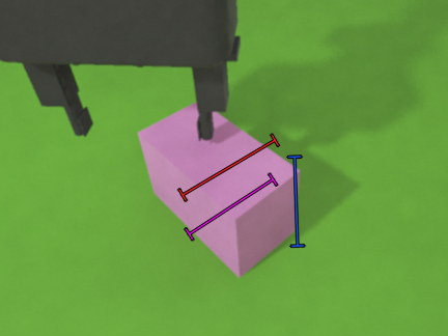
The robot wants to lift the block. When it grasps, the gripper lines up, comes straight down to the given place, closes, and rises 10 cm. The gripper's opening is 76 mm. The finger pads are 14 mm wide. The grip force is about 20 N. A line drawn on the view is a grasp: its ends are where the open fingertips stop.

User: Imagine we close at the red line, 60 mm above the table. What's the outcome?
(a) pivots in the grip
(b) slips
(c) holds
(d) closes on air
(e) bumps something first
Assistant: c
